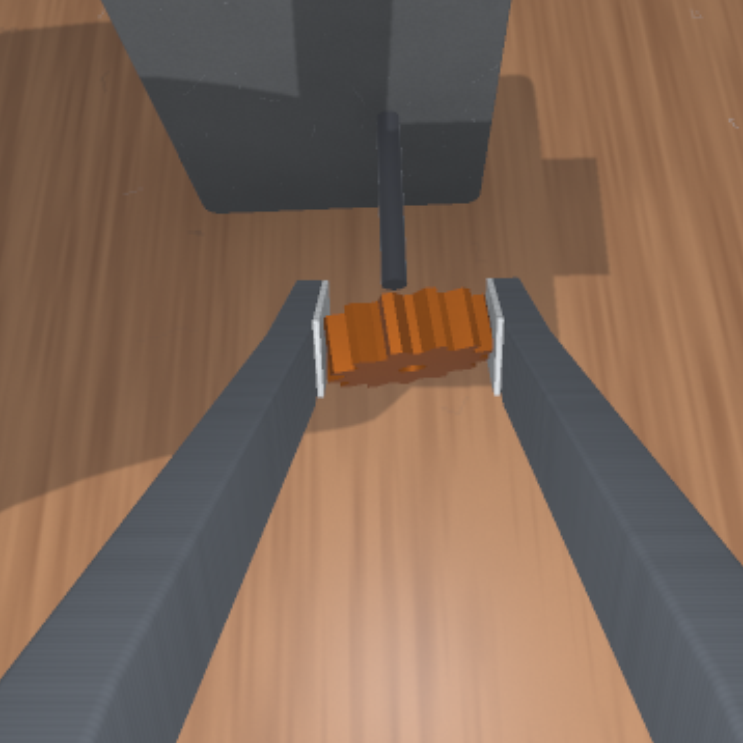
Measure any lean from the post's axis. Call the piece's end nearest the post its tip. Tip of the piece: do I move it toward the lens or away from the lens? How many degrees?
Away from the lens, 7°
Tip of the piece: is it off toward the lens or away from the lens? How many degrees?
Toward the lens, 7°
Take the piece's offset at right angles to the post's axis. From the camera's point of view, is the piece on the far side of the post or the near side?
The near side
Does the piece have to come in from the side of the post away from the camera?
No
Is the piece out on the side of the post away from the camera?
No
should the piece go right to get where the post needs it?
no
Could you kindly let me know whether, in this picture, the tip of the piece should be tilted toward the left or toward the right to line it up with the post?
The tip should be tilted toward the right.
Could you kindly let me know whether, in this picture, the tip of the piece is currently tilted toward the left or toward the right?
The tip is tilted toward the left.
